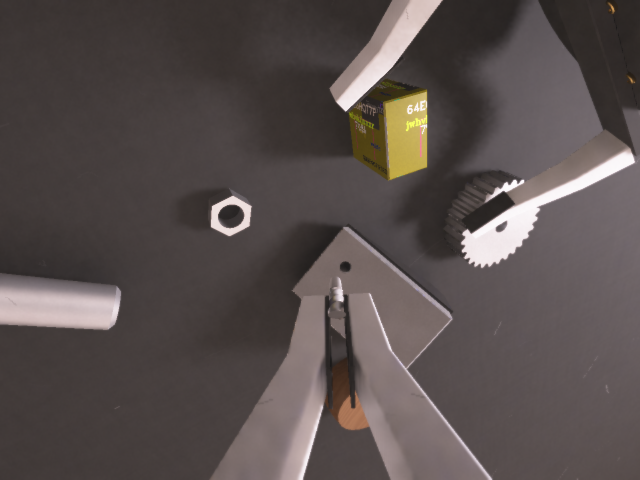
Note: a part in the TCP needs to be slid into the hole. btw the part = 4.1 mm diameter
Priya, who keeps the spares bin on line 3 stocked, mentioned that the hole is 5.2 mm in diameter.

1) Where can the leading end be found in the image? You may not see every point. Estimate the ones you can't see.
(335, 281)
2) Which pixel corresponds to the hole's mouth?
(345, 266)
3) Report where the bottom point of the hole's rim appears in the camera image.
(345, 272)
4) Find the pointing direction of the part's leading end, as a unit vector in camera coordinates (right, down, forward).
[0.03, -0.01, 1.00]
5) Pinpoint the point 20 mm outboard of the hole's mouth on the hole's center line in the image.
(337, 271)
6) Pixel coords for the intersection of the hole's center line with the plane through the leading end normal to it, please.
(329, 275)
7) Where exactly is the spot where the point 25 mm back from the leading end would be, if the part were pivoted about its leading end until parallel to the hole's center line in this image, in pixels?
(320, 291)
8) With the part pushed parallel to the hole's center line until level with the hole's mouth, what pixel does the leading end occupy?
(349, 271)
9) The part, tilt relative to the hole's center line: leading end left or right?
Left
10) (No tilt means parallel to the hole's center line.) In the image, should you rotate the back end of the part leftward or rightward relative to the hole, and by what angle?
Leftward, 10.7°
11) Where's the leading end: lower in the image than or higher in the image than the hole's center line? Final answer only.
Lower
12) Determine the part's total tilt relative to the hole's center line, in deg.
10.8
